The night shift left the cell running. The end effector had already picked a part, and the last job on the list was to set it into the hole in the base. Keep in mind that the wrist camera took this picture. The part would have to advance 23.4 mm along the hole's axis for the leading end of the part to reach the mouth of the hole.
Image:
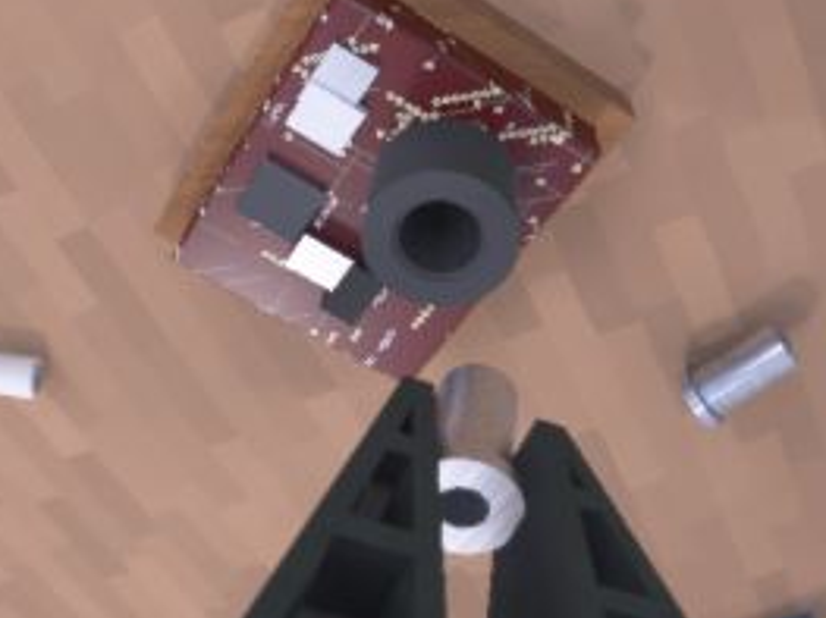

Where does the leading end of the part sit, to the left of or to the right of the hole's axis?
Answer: right
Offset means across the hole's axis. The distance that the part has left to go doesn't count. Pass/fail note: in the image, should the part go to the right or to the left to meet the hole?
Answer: To the left
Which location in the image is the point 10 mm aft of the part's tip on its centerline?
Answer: (469, 451)
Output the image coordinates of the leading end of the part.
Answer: (477, 397)
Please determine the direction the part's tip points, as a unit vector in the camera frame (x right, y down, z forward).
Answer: [0.08, -0.50, 0.86]
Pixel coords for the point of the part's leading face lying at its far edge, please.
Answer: (475, 429)
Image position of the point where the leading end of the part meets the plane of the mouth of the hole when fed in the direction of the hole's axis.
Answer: (480, 284)
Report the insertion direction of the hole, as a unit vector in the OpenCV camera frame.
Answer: [0.01, -0.57, 0.82]
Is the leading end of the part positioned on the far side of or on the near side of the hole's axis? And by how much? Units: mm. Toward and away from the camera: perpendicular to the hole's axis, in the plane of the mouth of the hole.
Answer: 6 mm to the far side
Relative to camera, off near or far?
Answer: Far
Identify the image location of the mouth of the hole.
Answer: (440, 241)
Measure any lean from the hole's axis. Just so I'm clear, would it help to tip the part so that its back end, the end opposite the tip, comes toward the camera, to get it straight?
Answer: No
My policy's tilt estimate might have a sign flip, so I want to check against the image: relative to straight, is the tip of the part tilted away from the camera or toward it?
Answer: The tip is tilted away from the camera.
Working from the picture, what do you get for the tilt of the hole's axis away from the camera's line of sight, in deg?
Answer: 31
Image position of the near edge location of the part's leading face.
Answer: (480, 364)
